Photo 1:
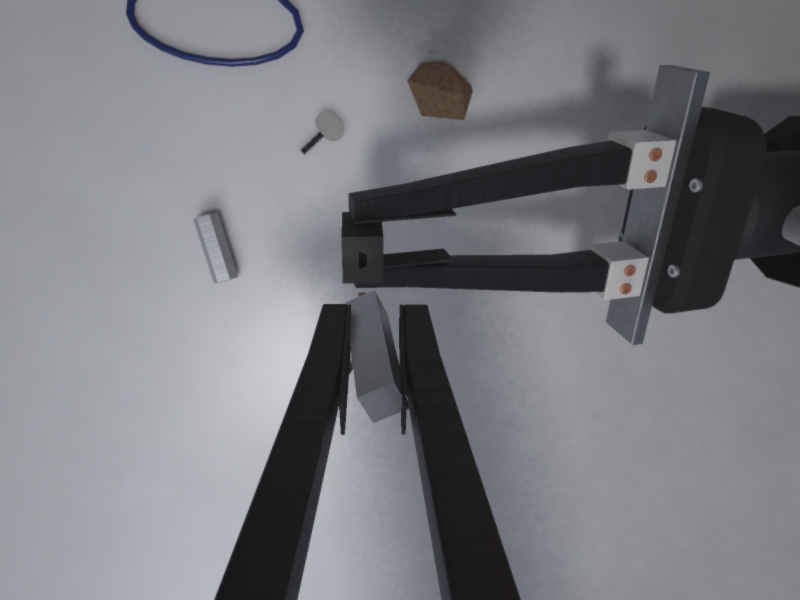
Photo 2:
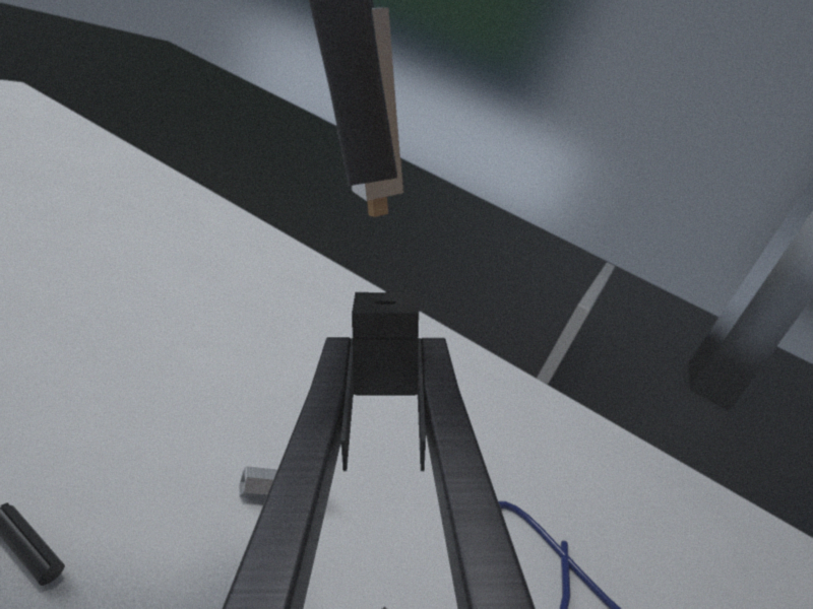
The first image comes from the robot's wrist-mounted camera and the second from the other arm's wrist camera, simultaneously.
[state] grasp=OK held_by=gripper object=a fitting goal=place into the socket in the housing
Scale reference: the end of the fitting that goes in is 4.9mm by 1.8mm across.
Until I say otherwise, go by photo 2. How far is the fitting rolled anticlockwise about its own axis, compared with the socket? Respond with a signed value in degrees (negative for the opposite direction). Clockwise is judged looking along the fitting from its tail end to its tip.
24

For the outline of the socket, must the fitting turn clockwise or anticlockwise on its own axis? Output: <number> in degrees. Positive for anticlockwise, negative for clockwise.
-24

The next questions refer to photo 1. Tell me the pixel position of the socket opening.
[362, 260]

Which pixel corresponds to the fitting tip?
[364, 297]

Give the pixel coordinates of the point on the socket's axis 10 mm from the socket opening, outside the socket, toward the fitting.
[363, 274]

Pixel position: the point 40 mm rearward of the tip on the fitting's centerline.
[381, 391]

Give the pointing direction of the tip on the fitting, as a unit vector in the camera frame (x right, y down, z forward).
[-0.15, -0.54, 0.83]

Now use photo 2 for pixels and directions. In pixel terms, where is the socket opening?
[385, 302]

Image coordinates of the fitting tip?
[379, 214]

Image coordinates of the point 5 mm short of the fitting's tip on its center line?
[377, 193]

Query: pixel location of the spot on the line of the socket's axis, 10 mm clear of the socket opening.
[385, 264]

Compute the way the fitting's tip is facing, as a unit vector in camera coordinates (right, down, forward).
[0.07, 0.88, 0.46]

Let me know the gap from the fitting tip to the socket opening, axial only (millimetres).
22.8 mm

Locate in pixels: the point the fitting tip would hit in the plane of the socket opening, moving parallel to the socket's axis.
[380, 302]

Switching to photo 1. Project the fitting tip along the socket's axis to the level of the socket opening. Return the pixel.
[363, 264]
